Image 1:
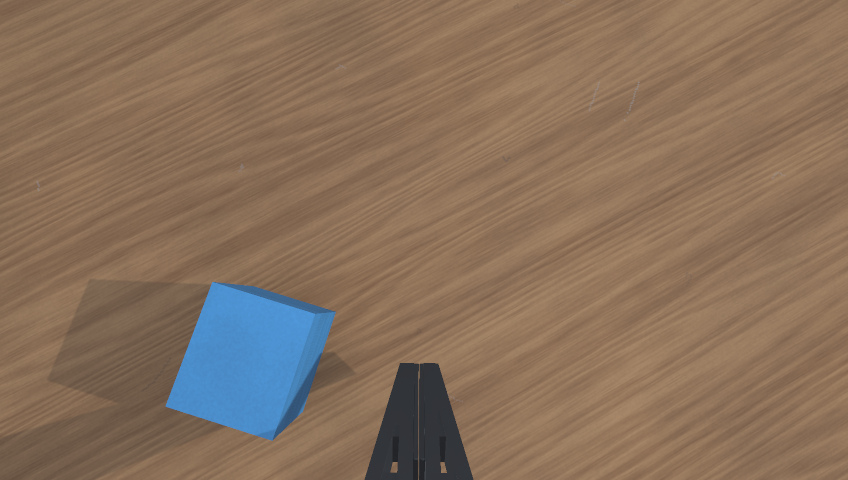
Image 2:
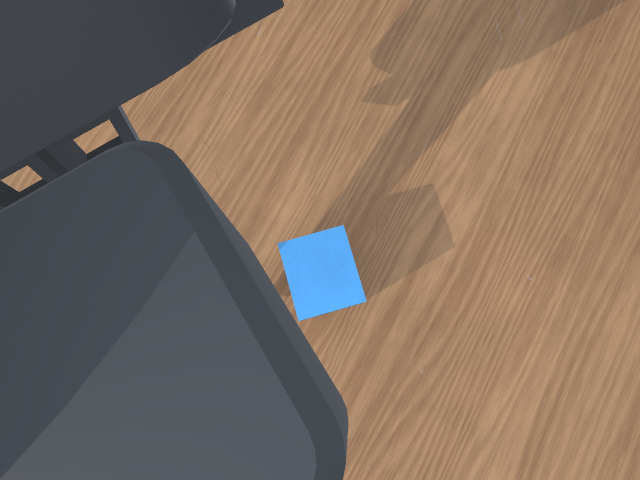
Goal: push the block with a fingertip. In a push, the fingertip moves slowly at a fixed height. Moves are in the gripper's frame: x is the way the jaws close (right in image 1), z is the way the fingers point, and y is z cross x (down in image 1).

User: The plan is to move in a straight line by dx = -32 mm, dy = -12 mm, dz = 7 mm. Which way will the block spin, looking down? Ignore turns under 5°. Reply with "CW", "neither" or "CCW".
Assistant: CCW

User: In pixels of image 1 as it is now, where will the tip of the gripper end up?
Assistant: (305, 321)

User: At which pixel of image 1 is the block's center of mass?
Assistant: (261, 352)
